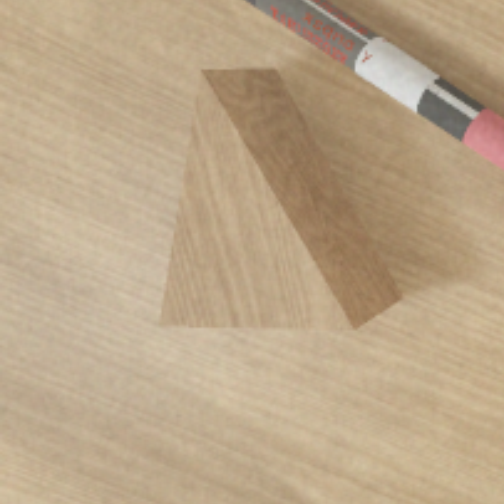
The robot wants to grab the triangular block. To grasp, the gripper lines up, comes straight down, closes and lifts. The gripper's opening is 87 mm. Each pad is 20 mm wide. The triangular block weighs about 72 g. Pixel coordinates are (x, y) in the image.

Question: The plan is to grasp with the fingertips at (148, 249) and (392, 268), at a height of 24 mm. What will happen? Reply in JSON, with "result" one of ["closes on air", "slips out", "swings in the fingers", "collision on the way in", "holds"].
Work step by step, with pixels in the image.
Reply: Way in: clear.
The fingers overlap it by 14 mm from their tips.
Width at the pads: 59 mm
Once gripped, the pads press on it about 20° from head-on.
Weight: about 72 g
Center of mass: (274, 236), 8 mm horizontally from the middle of where it's gripped
The pads can hold that.
Answer: {"result": "holds"}
